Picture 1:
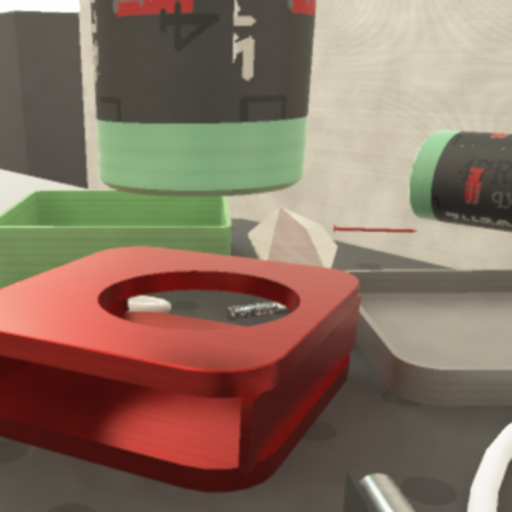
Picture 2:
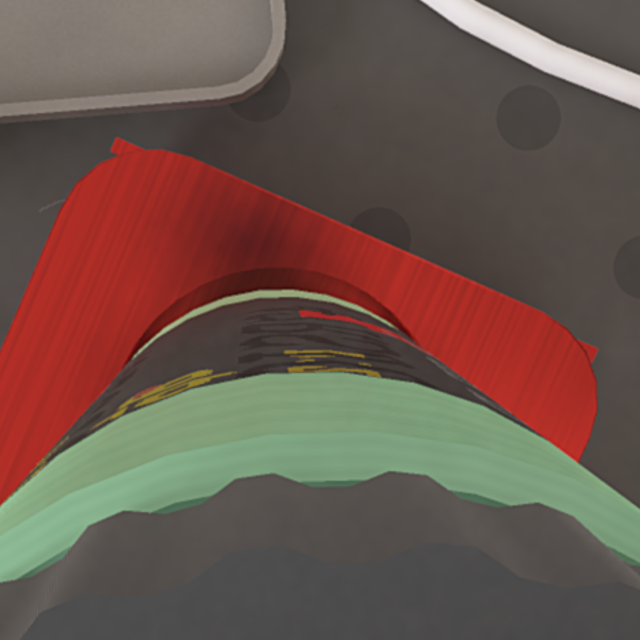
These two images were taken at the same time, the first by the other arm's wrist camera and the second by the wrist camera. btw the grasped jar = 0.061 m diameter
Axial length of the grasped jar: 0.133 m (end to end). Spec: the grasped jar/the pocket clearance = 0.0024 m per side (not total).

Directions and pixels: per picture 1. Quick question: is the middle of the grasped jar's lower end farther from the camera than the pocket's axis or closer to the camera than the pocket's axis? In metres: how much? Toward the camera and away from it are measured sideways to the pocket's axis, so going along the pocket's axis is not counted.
0.000 m
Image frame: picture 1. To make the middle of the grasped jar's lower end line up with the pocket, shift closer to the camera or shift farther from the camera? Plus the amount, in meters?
0.000 m
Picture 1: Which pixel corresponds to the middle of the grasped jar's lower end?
[200, 181]
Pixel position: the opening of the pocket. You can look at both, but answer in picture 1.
[198, 296]
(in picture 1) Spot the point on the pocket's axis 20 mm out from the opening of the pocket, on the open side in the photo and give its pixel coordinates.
[199, 234]
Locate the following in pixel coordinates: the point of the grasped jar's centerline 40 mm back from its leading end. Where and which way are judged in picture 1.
[202, 30]
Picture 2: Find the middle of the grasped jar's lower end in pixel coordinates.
[280, 477]
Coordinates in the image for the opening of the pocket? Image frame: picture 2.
[277, 436]
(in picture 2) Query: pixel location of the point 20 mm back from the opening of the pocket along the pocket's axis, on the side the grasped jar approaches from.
[280, 458]
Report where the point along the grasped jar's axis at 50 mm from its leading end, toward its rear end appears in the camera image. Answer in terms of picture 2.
[290, 577]
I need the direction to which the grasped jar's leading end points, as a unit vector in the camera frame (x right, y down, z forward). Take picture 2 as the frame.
[-0.02, -0.08, 1.00]
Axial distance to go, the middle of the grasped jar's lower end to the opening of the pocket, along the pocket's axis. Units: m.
0.036 m
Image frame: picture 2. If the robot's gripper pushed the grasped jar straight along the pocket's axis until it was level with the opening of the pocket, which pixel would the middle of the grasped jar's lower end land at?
[275, 436]
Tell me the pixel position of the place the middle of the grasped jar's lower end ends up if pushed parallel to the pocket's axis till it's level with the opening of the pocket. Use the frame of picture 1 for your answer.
[198, 296]
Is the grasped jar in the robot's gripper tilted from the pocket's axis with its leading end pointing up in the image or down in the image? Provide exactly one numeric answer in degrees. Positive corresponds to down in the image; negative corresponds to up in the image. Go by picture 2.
-0.4
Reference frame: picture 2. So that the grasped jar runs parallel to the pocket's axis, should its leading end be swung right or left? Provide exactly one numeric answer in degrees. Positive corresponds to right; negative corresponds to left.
0.0
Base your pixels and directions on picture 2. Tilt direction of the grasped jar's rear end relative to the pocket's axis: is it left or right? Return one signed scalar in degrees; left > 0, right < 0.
0.0
